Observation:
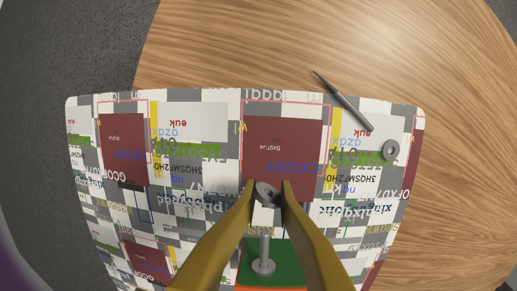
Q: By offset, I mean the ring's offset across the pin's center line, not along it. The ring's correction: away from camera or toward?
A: Away from the camera.
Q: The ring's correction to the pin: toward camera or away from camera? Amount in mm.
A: Away from camera, 11 mm.
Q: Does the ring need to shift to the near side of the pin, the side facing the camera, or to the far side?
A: far
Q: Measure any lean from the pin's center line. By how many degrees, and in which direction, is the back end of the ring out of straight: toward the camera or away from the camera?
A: 6.2°, toward the camera
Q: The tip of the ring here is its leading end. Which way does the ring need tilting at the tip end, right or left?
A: Right
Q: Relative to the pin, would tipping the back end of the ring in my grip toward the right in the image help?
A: No
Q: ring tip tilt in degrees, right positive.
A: -31.0
